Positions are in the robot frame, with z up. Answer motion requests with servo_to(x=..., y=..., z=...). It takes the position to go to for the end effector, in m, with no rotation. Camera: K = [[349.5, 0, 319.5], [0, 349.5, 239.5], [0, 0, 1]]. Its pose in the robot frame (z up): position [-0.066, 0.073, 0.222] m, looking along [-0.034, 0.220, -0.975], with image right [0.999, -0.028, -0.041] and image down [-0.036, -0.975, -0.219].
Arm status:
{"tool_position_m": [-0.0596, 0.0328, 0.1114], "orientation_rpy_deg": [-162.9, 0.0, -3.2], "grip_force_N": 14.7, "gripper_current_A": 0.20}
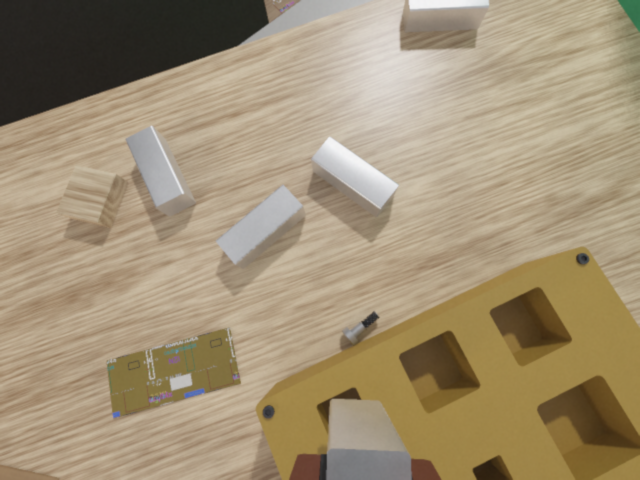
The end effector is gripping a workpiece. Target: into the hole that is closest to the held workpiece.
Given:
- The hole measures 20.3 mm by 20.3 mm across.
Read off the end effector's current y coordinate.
0.0328
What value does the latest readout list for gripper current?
0.20 A
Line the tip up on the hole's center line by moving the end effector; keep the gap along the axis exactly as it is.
servo_to(x=-0.0630, y=0.0300, z=0.1114)
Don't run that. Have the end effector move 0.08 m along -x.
servo_to(x=-0.1396, y=0.0328, z=0.1114)
